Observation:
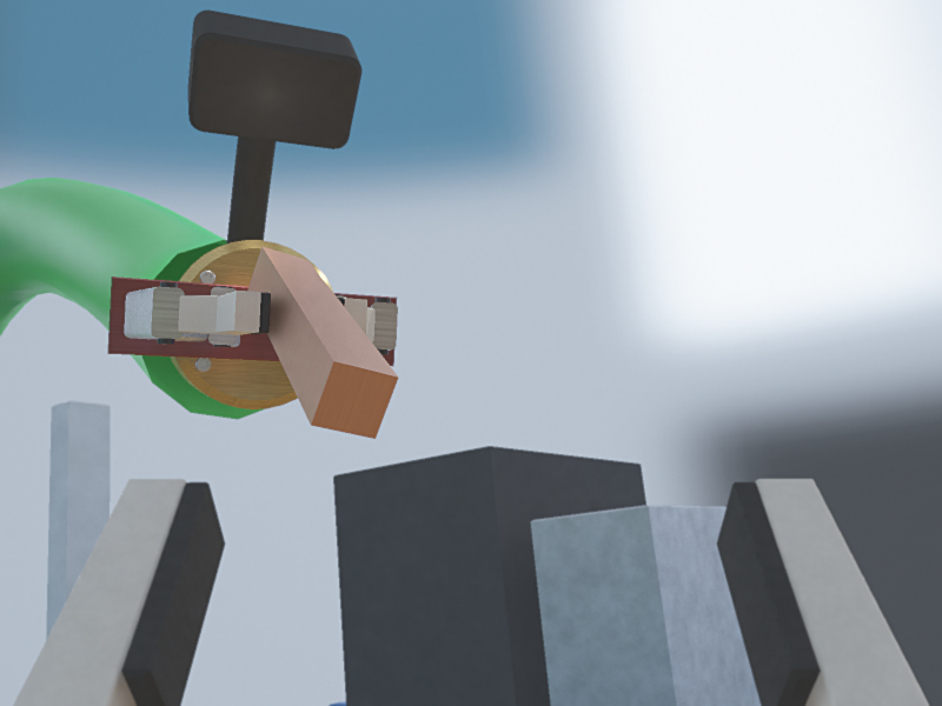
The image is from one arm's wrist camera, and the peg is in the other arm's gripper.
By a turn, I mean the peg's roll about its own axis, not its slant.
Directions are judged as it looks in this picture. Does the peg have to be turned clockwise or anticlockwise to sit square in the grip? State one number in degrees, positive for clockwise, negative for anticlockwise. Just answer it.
-12
